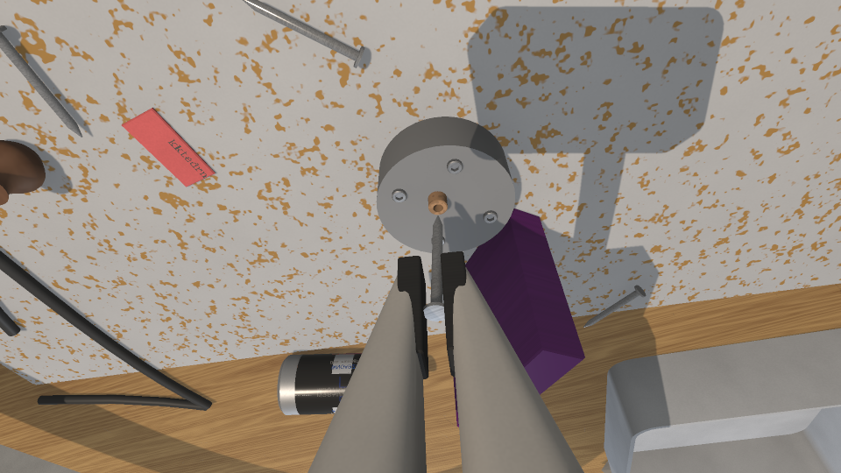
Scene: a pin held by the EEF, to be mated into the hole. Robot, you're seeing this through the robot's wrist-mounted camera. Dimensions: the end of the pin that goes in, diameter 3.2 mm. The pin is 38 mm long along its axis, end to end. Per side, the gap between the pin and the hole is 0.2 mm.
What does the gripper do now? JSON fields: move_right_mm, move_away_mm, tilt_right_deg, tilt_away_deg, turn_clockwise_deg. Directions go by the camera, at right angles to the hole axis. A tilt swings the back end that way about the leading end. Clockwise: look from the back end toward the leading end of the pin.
{"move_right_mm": 0.2, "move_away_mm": 8.9, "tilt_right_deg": 3, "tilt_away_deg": 0, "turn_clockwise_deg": 0}

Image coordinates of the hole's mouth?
(438, 208)

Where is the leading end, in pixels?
(438, 216)

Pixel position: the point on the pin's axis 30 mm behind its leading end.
(436, 289)

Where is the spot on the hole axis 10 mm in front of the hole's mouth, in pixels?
(439, 227)

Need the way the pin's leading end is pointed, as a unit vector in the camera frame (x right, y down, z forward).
[0.04, -0.69, 0.72]

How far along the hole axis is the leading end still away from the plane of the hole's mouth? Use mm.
14.6 mm

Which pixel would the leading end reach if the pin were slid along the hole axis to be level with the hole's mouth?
(436, 188)

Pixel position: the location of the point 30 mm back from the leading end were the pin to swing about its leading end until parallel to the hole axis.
(443, 288)
